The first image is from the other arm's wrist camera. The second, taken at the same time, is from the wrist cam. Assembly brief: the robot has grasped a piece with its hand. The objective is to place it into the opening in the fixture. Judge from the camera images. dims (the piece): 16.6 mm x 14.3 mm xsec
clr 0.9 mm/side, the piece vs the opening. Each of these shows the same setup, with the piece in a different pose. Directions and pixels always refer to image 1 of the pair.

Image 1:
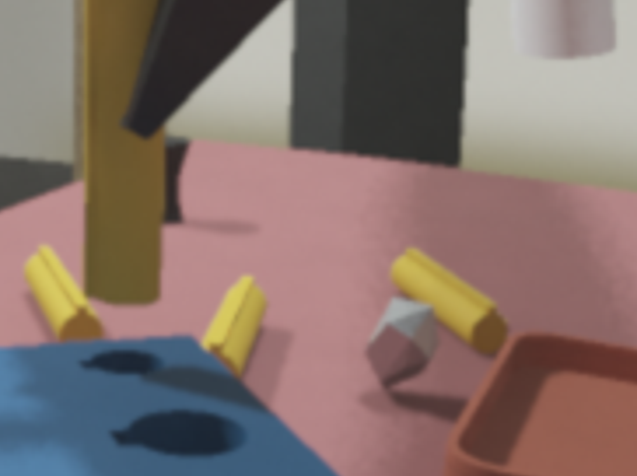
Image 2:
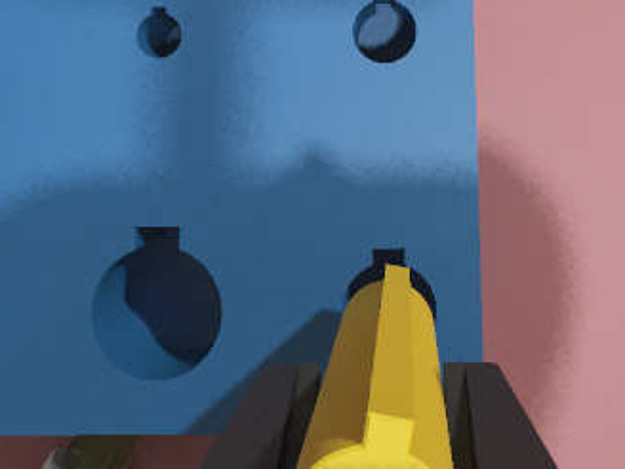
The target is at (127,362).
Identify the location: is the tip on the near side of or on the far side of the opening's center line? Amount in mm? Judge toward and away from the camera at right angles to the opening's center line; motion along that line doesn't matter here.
Near side, 0.1 mm
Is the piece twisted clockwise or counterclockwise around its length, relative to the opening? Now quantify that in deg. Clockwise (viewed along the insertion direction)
Clockwise, 11 degrees
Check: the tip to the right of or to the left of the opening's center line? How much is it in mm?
Left, 0.4 mm
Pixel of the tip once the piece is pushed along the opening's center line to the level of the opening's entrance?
(125,362)

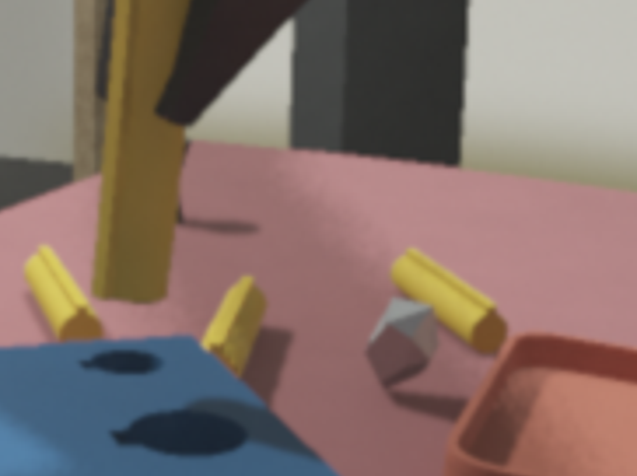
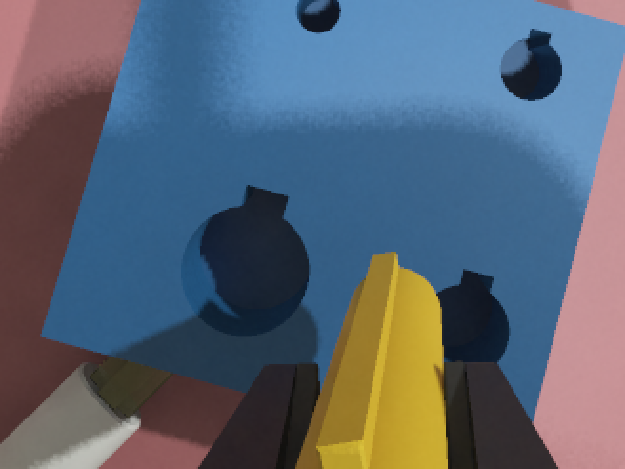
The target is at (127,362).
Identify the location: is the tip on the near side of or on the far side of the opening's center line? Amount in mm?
Near side, 15.1 mm
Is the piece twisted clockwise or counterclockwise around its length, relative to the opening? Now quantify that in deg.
Counterclockwise, 25 degrees
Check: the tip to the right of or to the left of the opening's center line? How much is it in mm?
Right, 0.5 mm
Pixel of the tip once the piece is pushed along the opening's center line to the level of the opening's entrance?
(129,386)
